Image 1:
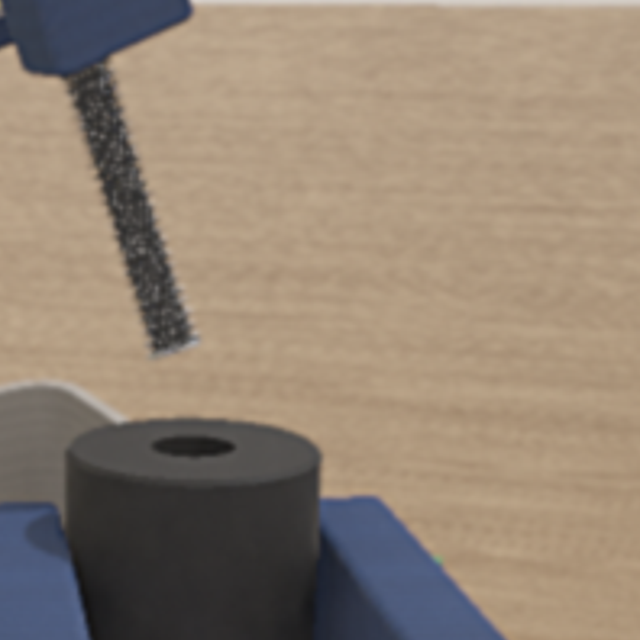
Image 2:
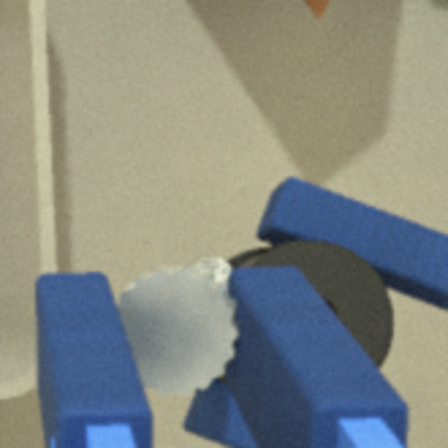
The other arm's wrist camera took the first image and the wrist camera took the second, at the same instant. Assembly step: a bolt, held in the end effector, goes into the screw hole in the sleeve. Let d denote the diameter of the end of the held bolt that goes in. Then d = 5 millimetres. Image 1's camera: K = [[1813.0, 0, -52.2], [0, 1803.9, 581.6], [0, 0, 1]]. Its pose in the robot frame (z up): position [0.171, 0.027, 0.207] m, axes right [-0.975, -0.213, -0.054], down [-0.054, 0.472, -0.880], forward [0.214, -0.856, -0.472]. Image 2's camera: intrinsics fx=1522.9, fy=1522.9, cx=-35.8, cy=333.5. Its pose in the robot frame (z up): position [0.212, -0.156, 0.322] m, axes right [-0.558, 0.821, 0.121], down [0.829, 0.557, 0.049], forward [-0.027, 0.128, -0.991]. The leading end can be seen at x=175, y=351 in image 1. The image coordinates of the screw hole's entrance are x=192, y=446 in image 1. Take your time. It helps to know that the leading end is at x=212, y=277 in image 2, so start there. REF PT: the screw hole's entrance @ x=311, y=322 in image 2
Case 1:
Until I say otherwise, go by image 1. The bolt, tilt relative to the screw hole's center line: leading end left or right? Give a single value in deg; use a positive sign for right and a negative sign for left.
19
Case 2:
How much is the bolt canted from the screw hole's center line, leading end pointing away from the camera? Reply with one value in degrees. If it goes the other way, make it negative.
-7
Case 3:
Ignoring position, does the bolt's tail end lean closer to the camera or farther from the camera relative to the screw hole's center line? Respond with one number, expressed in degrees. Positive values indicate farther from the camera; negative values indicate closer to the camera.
7
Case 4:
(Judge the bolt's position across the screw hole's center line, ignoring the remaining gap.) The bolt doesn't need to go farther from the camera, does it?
No, it doesn't.
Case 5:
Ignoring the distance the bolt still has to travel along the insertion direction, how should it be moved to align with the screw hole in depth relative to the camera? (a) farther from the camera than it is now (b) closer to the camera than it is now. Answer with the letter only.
b
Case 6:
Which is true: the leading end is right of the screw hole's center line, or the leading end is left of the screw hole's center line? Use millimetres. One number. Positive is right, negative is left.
-1.6
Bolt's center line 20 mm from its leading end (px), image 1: x=100, y=116
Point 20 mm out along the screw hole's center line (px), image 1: x=199, y=181
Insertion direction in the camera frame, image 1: [0.02, 0.94, 0.33]
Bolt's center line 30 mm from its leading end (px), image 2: x=178, y=325
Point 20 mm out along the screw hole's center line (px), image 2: x=353, y=312
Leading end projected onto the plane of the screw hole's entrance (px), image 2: x=207, y=280
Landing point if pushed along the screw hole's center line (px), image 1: x=174, y=406
